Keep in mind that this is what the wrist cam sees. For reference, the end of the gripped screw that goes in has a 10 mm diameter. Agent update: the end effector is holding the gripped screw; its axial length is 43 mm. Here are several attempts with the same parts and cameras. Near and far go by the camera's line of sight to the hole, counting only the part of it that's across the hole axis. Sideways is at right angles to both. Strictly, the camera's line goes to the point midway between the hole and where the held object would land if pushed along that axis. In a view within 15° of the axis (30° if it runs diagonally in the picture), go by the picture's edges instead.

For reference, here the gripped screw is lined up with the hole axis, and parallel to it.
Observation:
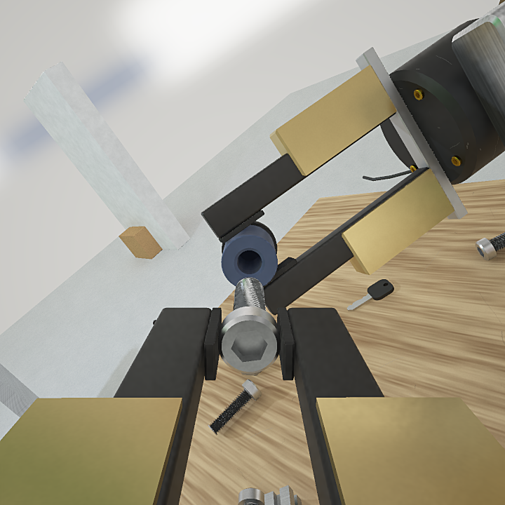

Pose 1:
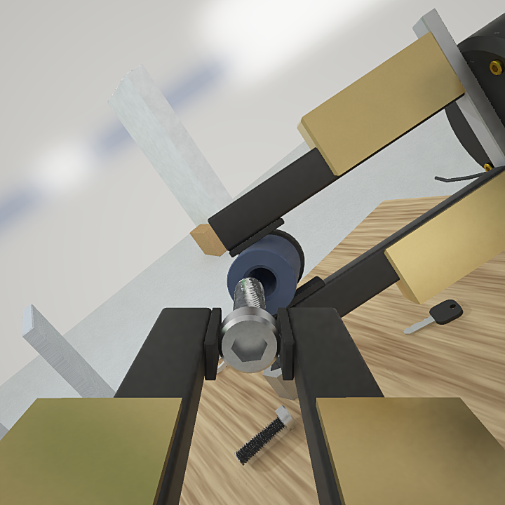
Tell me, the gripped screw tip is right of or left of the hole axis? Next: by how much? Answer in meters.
0.0024 m left
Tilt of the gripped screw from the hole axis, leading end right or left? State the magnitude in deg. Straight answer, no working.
9 deg left
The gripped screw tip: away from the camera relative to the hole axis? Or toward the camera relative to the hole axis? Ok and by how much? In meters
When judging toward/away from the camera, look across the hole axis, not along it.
0.0034 m away

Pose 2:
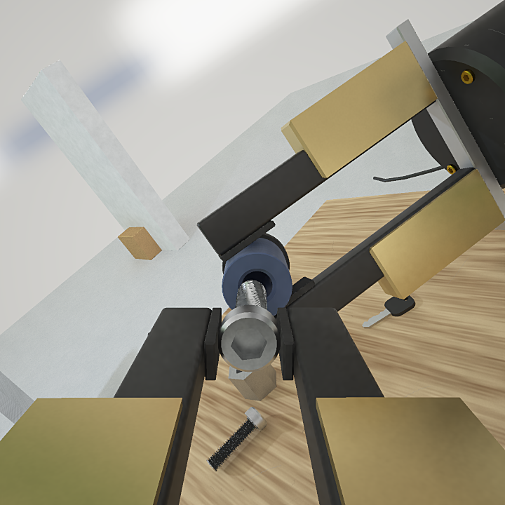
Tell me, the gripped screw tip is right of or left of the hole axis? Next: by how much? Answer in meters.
0.0018 m left
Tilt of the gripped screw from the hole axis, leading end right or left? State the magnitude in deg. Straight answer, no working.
1 deg right
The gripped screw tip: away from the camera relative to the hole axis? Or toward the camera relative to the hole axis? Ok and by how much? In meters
0.0021 m away

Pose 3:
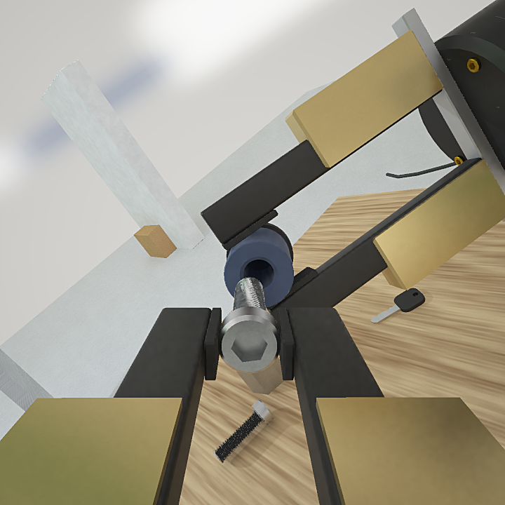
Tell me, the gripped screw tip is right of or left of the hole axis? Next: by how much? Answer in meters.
0.0027 m left
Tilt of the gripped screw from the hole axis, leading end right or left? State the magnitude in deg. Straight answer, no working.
2 deg left
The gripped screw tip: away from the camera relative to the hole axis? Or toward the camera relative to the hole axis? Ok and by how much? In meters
0.0050 m away

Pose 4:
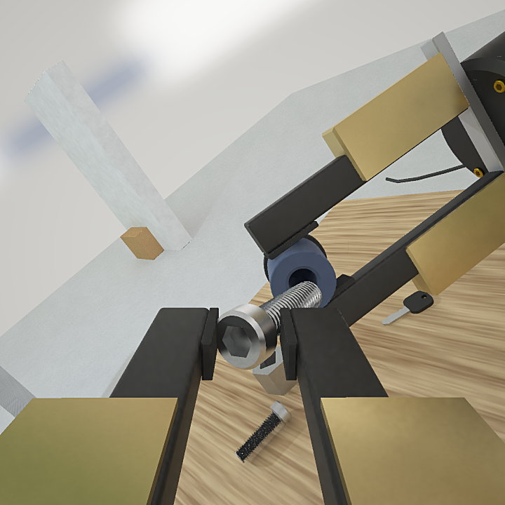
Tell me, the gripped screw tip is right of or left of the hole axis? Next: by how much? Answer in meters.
0.0001 m right
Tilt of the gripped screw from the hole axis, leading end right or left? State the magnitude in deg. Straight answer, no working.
29 deg right
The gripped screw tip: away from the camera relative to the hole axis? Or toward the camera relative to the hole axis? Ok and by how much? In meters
0.0002 m toward

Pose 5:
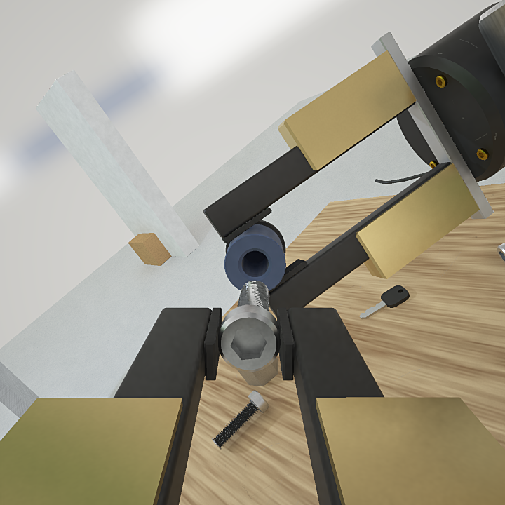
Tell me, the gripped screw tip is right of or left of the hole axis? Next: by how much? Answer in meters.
0.0002 m right
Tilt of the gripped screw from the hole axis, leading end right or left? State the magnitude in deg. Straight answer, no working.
2 deg right
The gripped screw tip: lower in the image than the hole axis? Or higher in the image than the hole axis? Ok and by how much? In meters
0.0047 m lower

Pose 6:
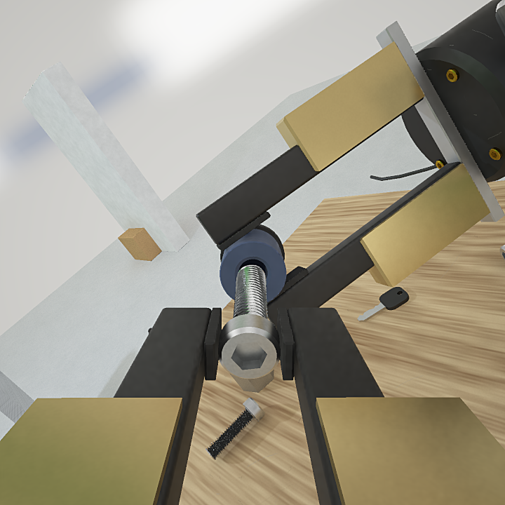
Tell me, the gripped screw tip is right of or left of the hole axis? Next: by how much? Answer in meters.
0.0006 m left
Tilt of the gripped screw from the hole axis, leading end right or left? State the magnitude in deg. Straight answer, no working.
1 deg right
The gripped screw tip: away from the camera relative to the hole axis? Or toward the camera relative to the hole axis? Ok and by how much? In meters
0.0017 m toward

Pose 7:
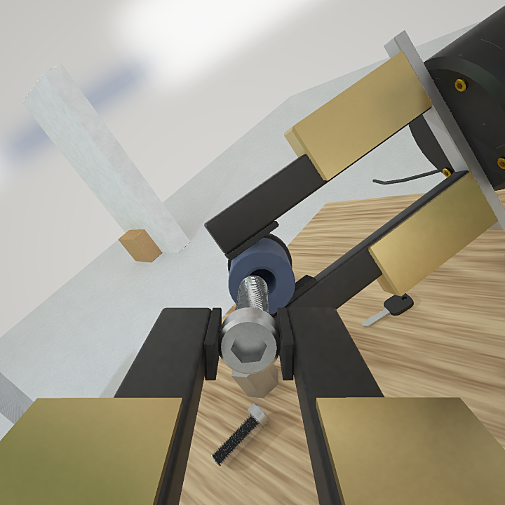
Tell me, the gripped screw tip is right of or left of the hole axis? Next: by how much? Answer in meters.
0.0030 m left
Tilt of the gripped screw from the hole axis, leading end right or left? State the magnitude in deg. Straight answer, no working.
2 deg right
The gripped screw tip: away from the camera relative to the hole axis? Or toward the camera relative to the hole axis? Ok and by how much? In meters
0.0010 m toward
